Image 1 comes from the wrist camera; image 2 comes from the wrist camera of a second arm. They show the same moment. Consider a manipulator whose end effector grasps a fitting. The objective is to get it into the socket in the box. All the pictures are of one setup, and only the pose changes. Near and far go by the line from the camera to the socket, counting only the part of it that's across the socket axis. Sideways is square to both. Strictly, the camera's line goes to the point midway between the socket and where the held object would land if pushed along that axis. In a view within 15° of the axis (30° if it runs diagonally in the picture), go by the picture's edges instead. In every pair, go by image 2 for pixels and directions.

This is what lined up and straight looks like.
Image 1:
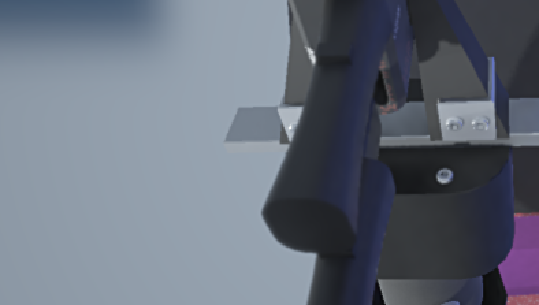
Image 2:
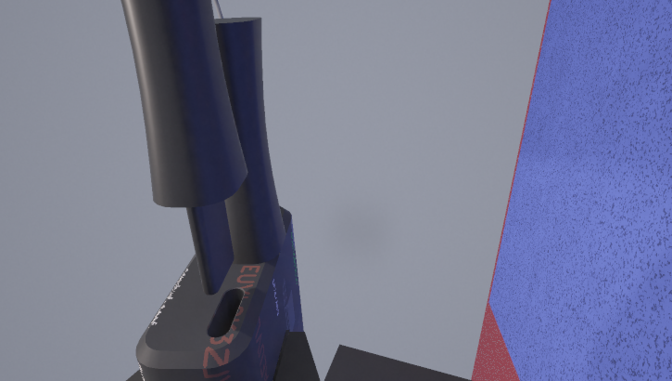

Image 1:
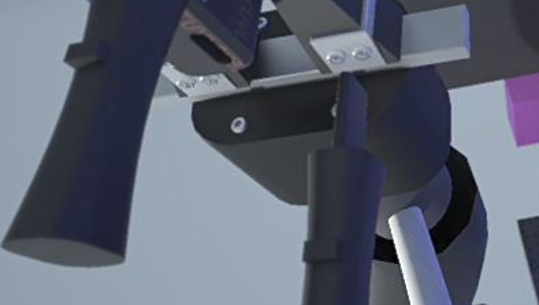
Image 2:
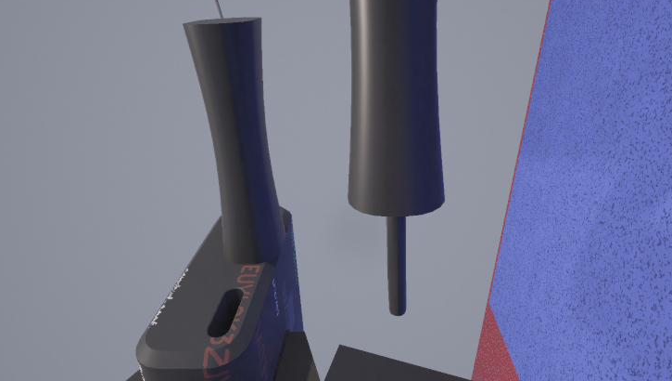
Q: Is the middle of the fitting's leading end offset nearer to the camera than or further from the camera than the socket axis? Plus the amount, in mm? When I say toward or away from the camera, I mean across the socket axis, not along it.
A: Nearer, 14.5 mm

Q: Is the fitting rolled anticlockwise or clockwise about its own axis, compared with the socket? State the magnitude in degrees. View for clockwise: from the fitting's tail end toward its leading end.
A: Clockwise, 1 degree
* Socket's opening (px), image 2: (226, 310)
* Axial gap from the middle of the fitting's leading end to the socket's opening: 11.0 mm
